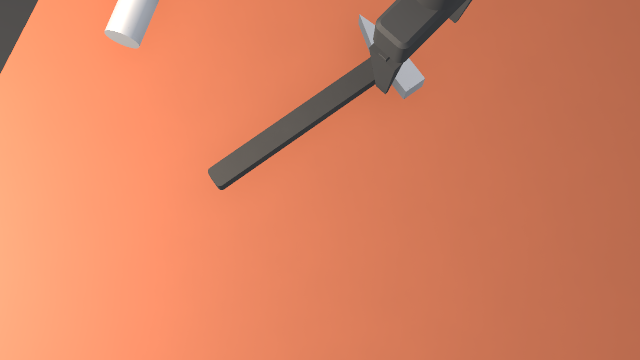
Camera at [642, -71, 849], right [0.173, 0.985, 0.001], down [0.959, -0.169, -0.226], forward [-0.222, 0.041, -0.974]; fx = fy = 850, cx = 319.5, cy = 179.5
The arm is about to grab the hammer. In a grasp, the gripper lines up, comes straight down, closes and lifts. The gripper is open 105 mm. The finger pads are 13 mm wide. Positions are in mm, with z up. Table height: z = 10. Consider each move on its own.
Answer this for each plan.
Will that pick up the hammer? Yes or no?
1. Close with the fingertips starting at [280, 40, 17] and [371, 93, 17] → No
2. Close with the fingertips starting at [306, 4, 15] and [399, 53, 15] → Yes
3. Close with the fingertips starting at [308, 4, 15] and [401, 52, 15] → Yes
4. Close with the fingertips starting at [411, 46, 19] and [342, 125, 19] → No
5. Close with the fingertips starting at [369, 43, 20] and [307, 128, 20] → Yes
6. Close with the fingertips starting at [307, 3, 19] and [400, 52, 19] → Yes
